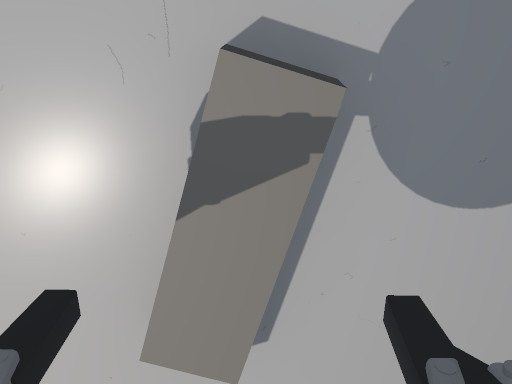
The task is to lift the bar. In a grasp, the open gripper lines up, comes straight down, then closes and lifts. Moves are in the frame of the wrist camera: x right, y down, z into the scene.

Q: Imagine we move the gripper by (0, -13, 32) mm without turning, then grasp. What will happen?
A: The fingers miss it, and close on air.

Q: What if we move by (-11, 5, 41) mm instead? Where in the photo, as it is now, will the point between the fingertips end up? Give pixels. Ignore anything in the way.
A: (207, 293)

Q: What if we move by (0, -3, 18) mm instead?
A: (233, 283)

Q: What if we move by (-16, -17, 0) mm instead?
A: (176, 249)

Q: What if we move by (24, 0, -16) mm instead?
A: (320, 321)
